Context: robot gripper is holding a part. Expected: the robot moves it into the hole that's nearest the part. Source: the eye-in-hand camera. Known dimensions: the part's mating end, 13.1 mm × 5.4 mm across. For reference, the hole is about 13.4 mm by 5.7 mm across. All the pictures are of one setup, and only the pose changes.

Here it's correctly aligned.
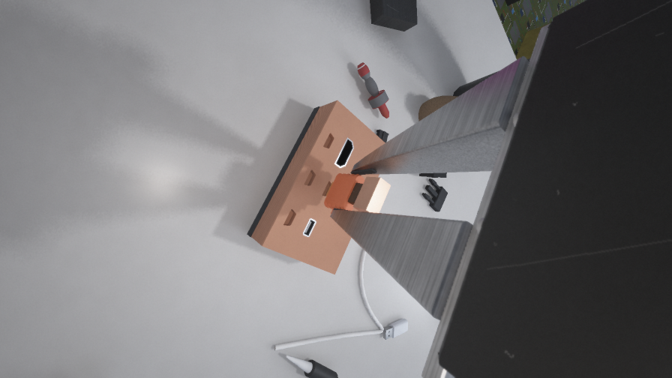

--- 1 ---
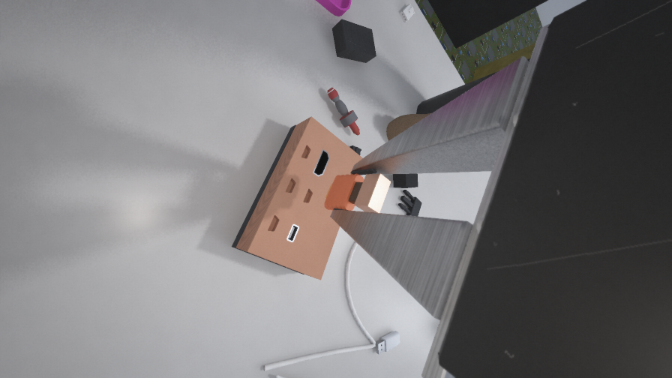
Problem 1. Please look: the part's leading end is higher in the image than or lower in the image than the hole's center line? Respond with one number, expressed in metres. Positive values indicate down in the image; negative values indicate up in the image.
-0.0015

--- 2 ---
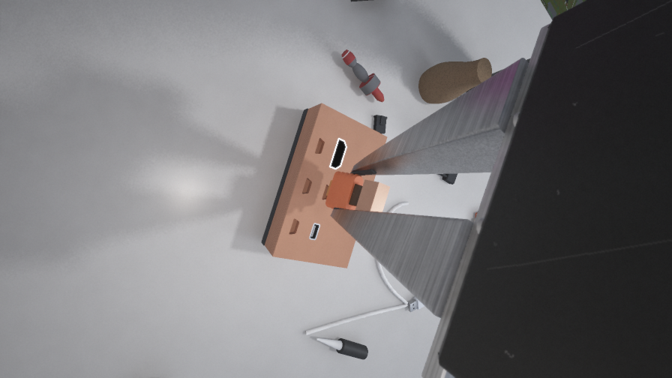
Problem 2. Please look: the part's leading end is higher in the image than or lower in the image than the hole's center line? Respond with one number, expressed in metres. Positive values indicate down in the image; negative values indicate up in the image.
-0.0043

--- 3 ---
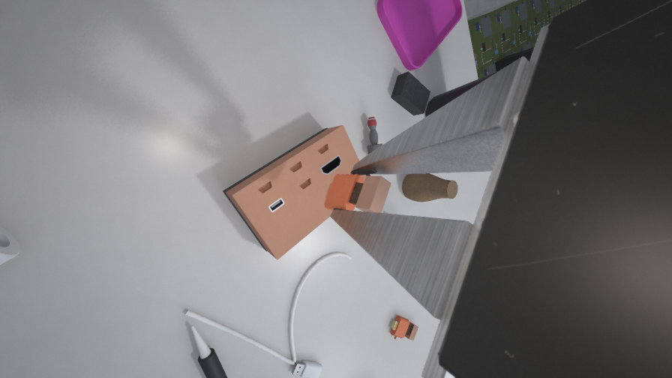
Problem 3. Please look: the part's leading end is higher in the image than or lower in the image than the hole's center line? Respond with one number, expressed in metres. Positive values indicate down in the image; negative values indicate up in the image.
0.0031
